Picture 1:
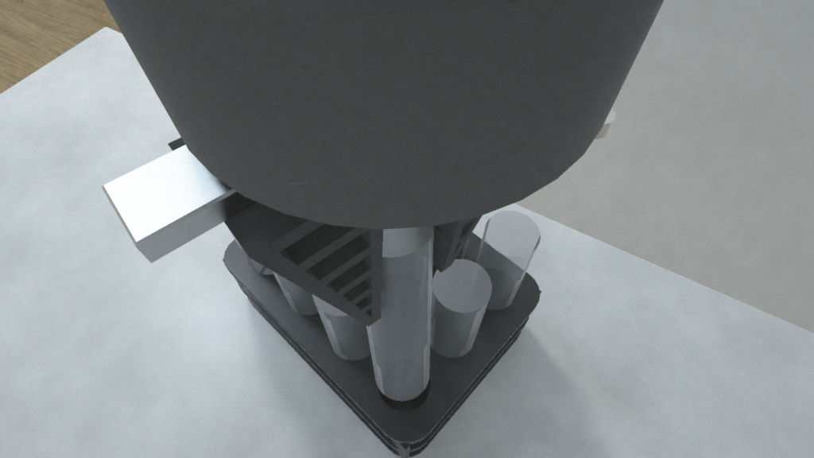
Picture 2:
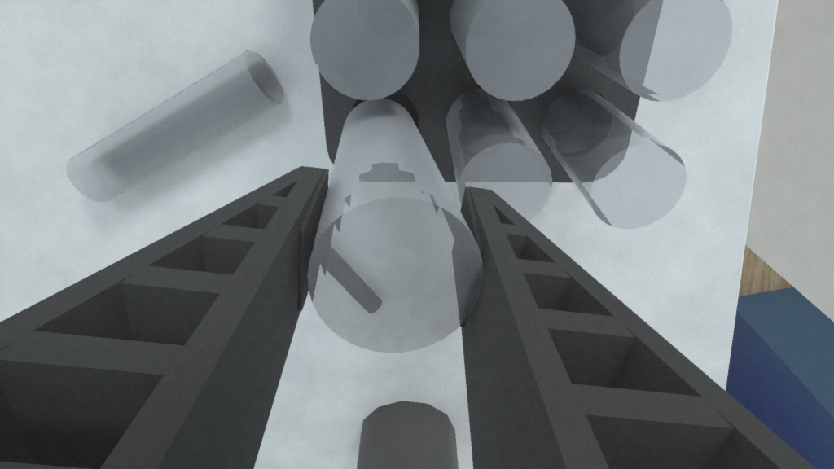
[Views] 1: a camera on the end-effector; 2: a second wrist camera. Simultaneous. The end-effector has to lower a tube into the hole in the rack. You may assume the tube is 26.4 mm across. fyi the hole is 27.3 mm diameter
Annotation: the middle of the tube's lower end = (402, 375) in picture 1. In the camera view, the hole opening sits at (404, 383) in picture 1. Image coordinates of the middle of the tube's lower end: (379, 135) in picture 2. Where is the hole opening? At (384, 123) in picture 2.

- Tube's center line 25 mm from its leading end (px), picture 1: (400, 350)
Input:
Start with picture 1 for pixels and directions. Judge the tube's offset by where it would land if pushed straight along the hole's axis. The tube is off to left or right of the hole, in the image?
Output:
Left
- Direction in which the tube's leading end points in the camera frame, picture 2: [-0.10, -0.39, 0.92]
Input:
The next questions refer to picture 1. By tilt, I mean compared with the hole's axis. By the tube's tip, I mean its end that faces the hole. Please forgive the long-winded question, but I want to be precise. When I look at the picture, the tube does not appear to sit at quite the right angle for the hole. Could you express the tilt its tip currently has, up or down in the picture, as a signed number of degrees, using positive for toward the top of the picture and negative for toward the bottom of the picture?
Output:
-9°
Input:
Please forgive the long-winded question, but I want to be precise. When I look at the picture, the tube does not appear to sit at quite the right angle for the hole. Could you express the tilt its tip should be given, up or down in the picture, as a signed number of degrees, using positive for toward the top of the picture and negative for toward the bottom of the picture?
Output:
+9°
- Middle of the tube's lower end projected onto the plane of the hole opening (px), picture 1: (402, 384)
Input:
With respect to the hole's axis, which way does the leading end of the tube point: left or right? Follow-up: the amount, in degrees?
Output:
1° right
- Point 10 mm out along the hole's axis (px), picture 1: (404, 378)
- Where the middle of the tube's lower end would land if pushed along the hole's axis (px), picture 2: (382, 121)
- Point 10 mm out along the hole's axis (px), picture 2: (382, 131)
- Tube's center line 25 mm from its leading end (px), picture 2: (381, 151)
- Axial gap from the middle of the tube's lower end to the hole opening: 16.6 mm
